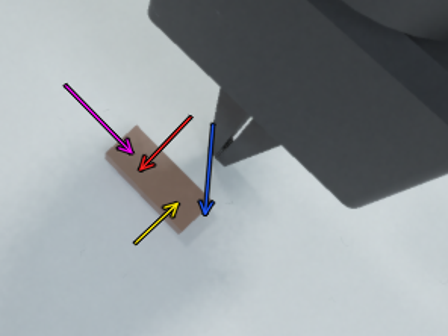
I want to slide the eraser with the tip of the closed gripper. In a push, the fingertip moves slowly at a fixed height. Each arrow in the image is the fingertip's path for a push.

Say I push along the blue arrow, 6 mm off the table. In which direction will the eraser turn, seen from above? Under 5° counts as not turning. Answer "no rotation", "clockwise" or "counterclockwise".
clockwise
